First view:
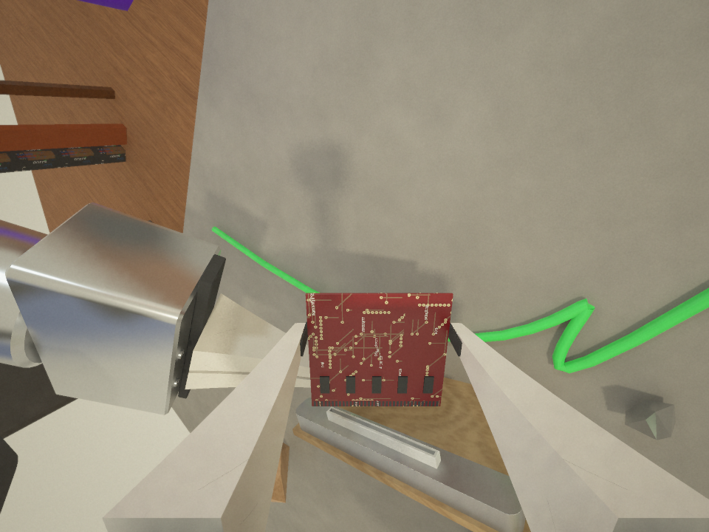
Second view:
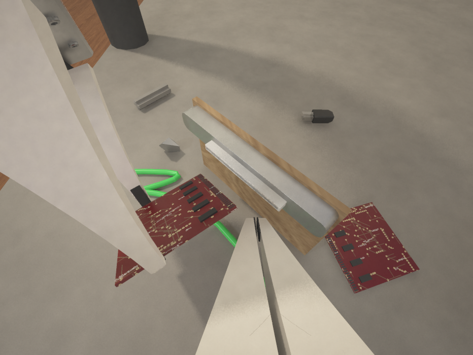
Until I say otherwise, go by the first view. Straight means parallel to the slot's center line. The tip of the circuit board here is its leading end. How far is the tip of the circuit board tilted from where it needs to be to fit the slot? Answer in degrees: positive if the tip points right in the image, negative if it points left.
-11°
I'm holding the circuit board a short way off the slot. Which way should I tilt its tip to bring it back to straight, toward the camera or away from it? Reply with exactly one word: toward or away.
toward
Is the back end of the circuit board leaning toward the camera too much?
Yes
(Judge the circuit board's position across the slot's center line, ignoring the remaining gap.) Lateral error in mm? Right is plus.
3 mm
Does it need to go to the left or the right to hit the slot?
left
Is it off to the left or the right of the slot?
right
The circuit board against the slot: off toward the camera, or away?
toward the camera
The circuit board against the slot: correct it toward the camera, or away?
away
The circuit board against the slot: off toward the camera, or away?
toward the camera
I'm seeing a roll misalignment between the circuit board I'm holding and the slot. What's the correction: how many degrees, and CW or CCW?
36° CW
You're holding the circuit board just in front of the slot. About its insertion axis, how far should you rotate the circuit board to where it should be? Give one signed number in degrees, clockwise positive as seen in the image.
+36°
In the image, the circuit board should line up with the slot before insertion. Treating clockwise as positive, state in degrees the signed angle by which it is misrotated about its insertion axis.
-36°
